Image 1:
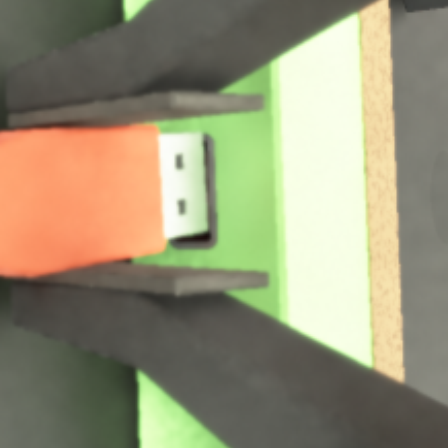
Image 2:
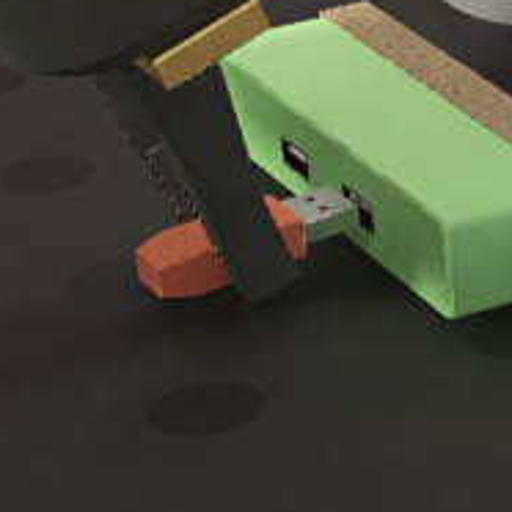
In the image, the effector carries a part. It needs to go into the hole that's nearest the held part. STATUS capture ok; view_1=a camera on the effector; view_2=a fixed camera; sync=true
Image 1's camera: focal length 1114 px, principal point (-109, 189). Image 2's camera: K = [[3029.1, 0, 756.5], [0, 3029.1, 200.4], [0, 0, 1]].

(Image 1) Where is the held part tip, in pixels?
(189, 181)

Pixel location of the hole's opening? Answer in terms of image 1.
(191, 191)

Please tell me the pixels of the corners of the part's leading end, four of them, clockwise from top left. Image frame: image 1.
(170, 133), (203, 131), (208, 231), (175, 231)

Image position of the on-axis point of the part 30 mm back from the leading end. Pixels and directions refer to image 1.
(33, 200)

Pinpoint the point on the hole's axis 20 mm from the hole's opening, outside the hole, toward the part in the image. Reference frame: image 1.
(104, 193)

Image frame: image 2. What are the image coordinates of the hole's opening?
(358, 208)

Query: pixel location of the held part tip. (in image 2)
(344, 205)

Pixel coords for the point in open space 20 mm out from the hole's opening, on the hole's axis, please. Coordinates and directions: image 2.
(260, 234)

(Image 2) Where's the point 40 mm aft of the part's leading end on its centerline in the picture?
(153, 272)

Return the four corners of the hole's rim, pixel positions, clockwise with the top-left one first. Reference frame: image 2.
(343, 186), (370, 207), (372, 231), (345, 209)

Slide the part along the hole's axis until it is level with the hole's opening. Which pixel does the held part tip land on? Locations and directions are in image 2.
(355, 202)

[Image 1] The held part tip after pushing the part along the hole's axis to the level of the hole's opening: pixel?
(197, 181)

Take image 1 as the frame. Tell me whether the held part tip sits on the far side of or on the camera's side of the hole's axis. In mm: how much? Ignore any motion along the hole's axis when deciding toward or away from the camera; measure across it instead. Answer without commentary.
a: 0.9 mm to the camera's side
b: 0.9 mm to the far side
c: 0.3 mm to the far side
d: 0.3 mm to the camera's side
a

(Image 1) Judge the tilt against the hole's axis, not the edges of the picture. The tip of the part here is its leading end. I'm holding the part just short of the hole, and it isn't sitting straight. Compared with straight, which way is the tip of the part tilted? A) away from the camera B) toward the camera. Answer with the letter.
B

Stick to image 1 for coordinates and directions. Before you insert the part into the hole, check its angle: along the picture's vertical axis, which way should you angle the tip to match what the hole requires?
Down

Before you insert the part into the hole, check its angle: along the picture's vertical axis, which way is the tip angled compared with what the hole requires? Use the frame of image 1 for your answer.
Up

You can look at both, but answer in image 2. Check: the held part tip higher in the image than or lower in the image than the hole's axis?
higher

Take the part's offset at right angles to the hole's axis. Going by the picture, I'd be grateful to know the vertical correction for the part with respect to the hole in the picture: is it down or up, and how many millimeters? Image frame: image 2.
Down, 1.4 mm

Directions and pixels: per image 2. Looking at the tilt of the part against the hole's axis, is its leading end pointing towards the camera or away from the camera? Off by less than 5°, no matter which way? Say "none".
none

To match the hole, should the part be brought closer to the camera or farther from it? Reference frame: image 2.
Closer
